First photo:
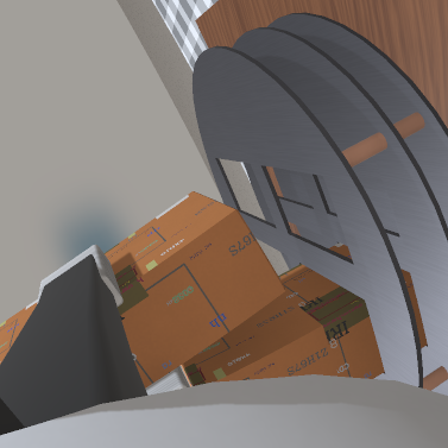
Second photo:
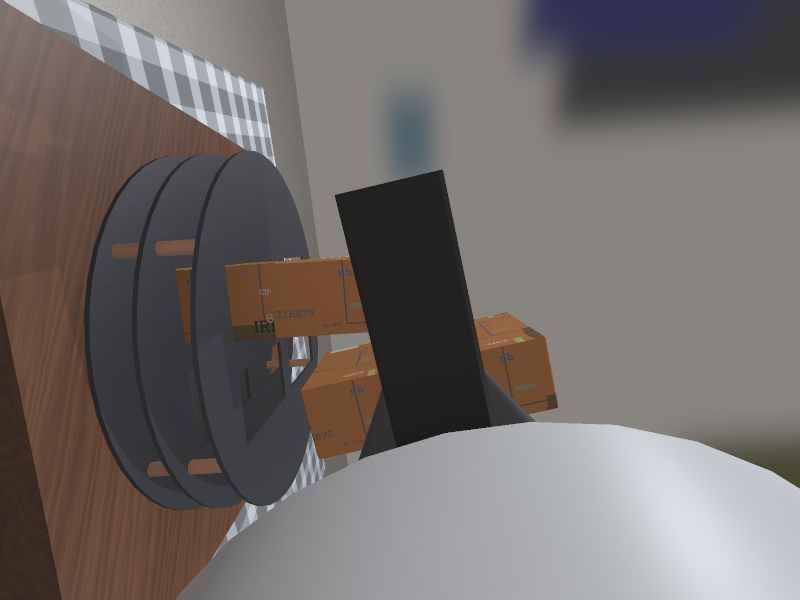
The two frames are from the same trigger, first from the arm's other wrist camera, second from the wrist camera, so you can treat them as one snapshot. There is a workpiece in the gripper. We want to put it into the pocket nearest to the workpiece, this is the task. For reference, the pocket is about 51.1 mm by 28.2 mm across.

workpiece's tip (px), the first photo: (235, 234)
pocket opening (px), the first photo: (303, 209)
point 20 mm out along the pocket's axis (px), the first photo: (250, 236)
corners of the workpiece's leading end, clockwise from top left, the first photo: (195, 191), (237, 209), (285, 288), (234, 251)
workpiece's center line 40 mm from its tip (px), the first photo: (128, 309)
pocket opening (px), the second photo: (265, 386)
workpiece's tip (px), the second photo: (322, 399)
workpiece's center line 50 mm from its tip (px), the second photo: (437, 373)
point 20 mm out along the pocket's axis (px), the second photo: (311, 383)
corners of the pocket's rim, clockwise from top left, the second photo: (238, 374), (279, 341), (285, 395), (247, 446)
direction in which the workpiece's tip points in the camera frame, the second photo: [-0.97, 0.22, 0.03]
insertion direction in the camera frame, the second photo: [-1.00, 0.06, 0.01]
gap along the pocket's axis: 25.6 mm
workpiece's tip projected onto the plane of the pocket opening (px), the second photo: (262, 402)
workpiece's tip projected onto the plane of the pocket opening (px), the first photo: (305, 198)
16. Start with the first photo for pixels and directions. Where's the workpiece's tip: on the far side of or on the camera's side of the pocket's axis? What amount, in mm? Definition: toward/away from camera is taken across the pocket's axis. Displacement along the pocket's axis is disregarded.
camera's side, 7.2 mm
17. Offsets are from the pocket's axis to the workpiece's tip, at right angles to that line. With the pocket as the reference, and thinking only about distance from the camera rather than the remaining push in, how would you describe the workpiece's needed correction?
Further from the camera
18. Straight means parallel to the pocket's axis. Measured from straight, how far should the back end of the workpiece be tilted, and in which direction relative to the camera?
3°, toward the camera
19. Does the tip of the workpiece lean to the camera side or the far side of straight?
It leans to the camera side, by 3°.
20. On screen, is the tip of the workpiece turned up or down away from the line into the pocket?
up
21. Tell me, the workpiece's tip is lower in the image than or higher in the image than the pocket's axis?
higher
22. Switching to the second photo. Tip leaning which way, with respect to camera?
Away from the camera.
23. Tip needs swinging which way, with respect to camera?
Toward the camera.
